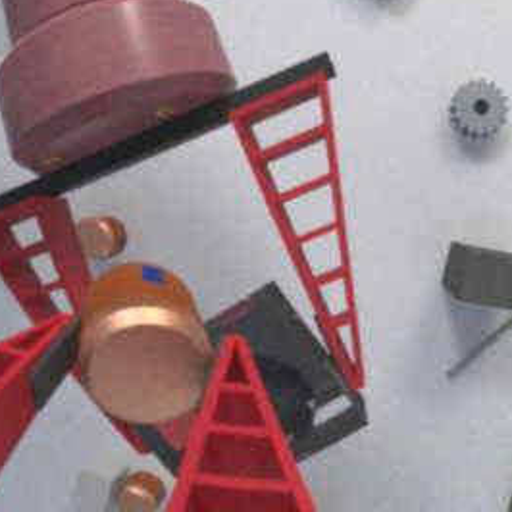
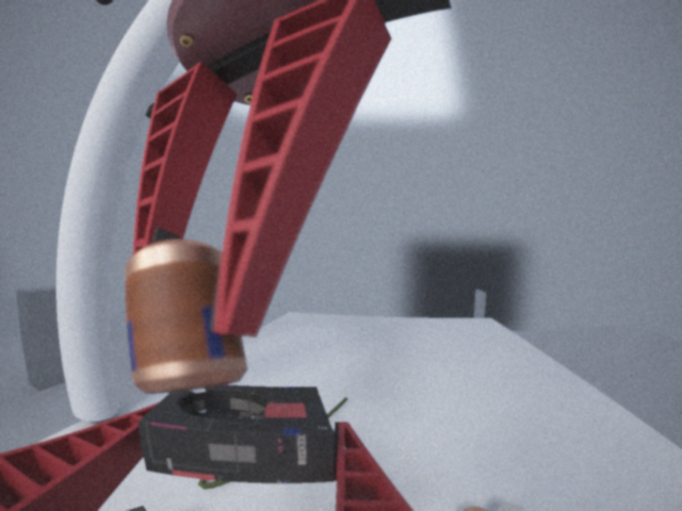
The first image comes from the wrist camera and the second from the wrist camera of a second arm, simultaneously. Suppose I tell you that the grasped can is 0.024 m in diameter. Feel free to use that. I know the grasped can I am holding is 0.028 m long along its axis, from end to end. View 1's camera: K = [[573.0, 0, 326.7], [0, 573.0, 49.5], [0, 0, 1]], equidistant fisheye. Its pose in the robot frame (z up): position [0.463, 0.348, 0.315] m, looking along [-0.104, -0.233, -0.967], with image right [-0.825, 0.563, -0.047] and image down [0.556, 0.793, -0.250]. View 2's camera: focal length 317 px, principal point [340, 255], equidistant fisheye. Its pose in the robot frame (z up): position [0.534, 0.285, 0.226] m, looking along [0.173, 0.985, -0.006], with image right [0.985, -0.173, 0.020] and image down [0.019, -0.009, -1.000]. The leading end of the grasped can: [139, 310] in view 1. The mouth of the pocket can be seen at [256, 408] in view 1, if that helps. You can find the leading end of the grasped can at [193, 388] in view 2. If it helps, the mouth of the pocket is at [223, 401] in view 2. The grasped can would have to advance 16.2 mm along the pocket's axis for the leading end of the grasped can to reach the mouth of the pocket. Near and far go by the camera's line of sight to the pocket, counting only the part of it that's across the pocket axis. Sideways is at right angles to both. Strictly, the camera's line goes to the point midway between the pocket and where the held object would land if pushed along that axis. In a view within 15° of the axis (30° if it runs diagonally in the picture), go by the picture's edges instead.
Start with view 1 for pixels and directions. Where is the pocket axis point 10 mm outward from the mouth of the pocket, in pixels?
[251, 427]

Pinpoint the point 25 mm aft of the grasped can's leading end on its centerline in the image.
[147, 366]

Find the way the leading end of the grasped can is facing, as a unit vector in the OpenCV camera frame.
[-0.35, 0.03, 0.94]

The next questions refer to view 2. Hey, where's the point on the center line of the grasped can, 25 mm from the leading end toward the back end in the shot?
[177, 272]

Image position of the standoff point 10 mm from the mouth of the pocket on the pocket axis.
[221, 372]

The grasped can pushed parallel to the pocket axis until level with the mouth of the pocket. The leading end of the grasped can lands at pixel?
[200, 457]

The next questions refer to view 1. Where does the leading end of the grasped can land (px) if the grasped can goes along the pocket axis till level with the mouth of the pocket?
[160, 290]

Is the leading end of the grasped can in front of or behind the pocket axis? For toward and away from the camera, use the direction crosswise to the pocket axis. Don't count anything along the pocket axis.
in front

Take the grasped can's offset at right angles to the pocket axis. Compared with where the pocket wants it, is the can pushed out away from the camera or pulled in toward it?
Pulled in

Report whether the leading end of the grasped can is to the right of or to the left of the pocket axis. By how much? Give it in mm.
left, 33.8 mm

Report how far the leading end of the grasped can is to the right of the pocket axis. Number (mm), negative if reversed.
-33.8

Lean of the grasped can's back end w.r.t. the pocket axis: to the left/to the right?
right

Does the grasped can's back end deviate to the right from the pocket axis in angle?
yes

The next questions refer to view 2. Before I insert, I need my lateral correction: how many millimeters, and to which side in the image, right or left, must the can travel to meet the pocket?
7.4 mm, right

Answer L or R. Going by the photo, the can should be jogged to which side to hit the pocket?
R
